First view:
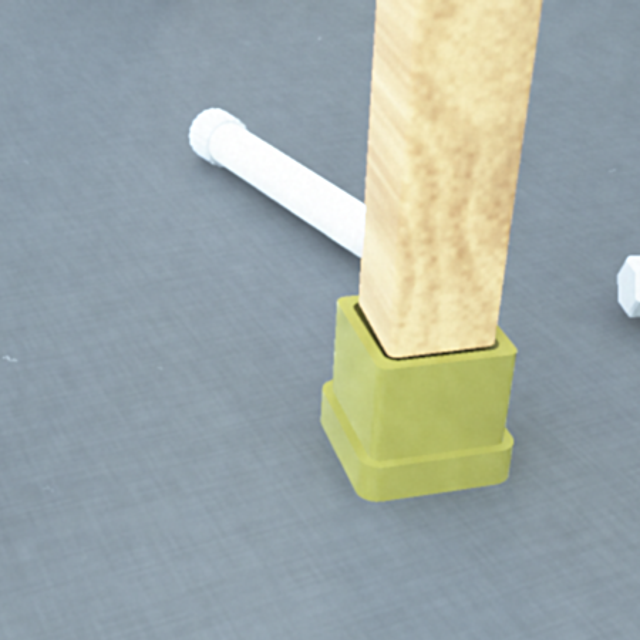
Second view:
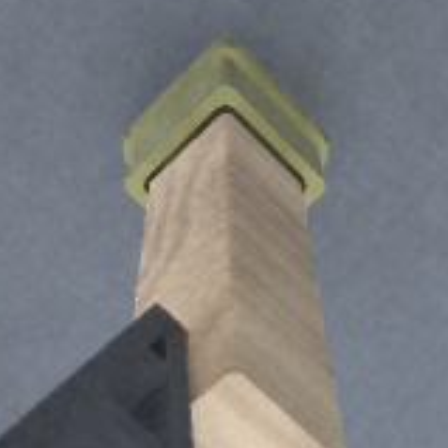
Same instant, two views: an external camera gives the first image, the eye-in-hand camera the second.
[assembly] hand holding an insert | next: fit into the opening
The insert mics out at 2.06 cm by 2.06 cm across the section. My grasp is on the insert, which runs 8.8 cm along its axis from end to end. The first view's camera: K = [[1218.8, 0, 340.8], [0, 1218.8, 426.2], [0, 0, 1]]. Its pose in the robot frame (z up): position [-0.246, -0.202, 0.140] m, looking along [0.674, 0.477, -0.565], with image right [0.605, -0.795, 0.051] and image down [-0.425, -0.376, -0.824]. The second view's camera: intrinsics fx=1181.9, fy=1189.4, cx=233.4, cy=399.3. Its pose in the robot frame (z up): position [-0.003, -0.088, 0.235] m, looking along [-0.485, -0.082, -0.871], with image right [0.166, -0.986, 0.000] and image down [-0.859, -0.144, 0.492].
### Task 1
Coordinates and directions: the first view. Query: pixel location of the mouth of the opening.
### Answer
(424, 324)
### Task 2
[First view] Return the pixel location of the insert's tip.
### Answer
(425, 321)
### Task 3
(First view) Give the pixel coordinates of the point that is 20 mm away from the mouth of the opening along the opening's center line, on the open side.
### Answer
(435, 226)
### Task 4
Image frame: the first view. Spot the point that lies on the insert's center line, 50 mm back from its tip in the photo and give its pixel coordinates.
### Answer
(451, 58)
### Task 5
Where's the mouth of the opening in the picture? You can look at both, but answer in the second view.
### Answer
(225, 186)
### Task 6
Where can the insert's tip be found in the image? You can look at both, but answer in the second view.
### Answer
(225, 187)
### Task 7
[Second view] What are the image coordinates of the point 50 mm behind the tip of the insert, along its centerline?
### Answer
(228, 319)
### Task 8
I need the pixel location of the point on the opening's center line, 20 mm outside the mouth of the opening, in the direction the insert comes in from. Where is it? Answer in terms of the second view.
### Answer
(224, 226)
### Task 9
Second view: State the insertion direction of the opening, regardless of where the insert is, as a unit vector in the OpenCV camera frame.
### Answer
[0.00, -0.49, 0.87]
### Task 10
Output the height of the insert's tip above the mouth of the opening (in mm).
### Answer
0.8 mm
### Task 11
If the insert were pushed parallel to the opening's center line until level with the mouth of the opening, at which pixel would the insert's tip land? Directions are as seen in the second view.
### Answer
(225, 186)
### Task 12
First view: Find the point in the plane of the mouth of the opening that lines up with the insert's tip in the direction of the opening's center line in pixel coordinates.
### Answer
(425, 325)
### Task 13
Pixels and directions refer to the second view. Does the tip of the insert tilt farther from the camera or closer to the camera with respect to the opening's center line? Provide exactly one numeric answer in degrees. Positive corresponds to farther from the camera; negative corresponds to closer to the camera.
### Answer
-3
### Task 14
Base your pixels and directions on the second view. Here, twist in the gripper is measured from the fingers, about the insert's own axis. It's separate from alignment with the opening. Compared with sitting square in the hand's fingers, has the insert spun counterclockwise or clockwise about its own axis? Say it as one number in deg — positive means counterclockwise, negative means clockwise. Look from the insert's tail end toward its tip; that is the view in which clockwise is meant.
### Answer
-1
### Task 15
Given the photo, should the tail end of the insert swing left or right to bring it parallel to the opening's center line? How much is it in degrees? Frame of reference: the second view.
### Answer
left, 1 degree
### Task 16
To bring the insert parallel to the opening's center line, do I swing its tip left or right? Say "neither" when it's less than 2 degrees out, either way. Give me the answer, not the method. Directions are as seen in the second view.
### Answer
neither
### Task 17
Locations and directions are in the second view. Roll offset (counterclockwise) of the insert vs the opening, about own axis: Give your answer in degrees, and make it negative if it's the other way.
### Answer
-1
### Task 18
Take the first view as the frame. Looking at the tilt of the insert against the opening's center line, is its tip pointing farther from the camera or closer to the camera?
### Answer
farther
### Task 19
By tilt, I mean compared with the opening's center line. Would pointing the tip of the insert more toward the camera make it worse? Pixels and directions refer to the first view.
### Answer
No
